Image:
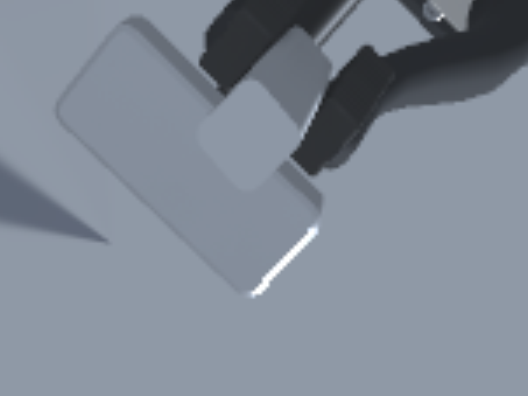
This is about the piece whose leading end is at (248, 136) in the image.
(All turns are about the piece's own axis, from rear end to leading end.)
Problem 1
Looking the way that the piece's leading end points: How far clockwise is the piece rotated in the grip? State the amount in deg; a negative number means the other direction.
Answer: -4.2
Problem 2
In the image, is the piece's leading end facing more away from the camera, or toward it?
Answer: toward
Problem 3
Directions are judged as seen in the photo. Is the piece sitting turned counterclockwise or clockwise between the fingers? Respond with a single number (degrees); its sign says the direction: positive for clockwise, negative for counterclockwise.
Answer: 4.2
